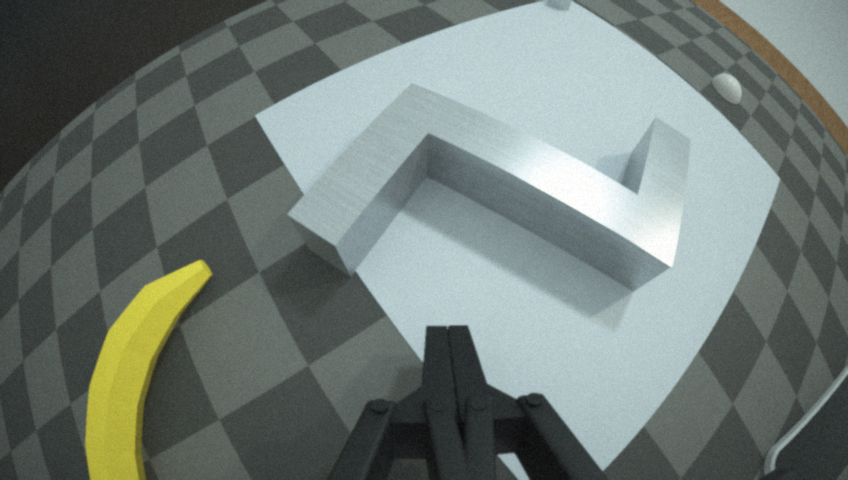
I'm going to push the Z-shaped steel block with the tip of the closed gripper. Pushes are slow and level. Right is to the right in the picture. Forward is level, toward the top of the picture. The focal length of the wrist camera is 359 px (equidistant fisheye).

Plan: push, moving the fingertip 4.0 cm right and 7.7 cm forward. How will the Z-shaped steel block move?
It slides along with almost no turn.

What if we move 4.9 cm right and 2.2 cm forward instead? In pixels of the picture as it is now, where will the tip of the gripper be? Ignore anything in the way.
(565, 285)

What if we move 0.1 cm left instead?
(444, 344)

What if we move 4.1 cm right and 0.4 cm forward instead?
(550, 329)
